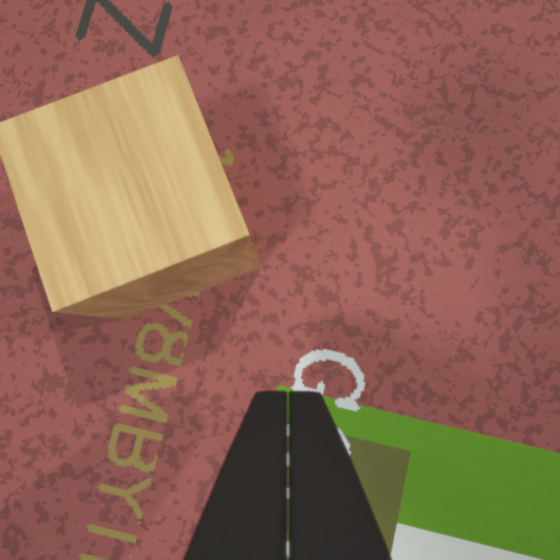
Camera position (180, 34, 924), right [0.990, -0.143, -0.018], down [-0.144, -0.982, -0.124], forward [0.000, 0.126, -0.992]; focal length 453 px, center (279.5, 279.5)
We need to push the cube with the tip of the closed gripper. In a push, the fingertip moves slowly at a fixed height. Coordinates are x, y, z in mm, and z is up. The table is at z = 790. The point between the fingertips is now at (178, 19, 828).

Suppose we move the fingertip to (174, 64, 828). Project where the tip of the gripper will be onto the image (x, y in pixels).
(239, 199)

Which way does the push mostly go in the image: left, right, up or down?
up

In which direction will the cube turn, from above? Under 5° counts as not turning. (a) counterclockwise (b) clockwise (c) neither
a

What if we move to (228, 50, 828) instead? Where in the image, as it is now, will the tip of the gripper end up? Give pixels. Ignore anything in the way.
(498, 226)

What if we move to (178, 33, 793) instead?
(281, 339)

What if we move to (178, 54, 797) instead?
(270, 265)

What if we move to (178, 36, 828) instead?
(276, 327)

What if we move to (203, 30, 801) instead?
(374, 339)

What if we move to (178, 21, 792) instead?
(287, 380)
